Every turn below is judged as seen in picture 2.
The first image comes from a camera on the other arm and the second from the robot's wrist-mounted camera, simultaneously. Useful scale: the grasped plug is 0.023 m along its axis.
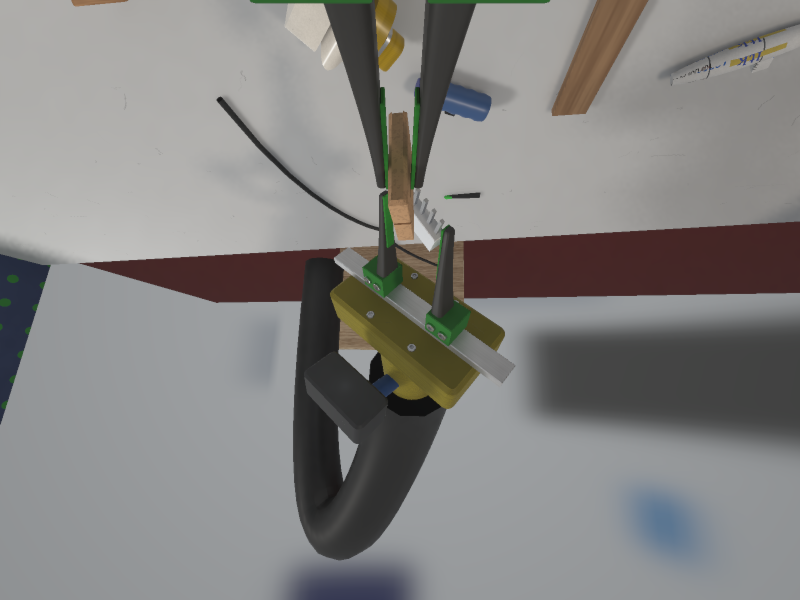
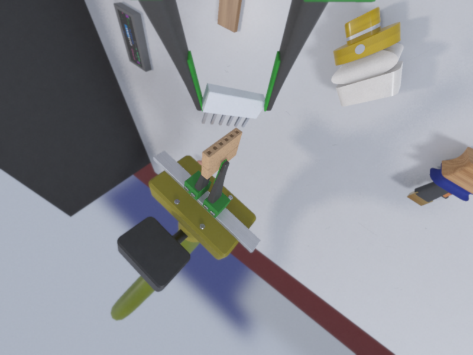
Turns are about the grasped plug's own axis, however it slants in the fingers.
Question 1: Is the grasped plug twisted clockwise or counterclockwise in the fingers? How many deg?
counterclockwise, 13°

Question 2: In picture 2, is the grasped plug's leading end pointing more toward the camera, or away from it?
away

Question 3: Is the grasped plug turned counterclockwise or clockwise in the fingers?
counterclockwise
